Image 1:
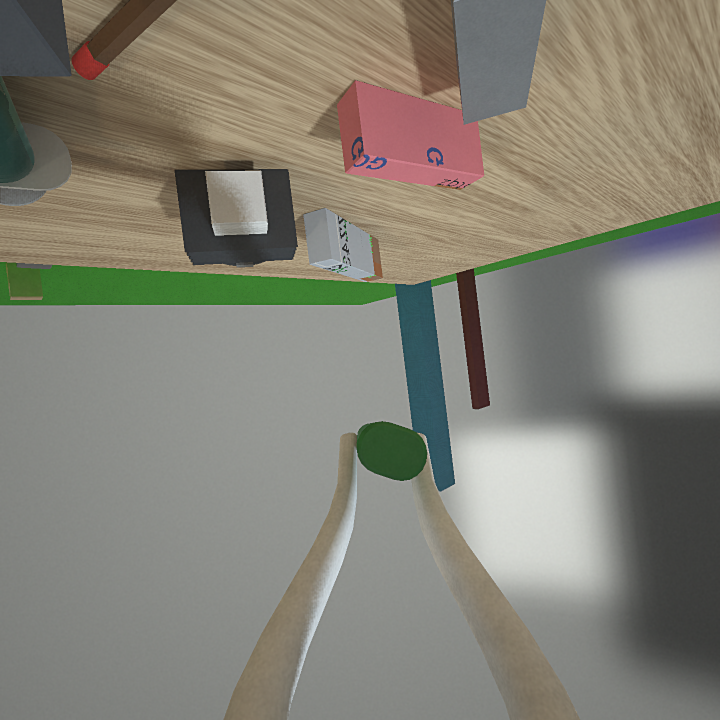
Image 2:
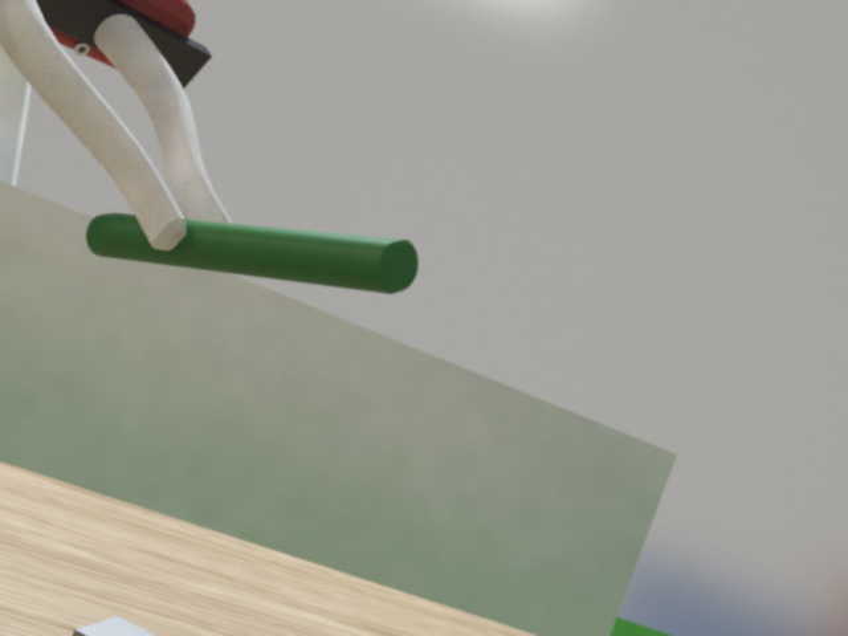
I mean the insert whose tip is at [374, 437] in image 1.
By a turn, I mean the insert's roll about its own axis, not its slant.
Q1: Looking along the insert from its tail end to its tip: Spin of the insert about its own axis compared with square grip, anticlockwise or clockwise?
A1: clockwise
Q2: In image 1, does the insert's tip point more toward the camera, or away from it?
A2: away
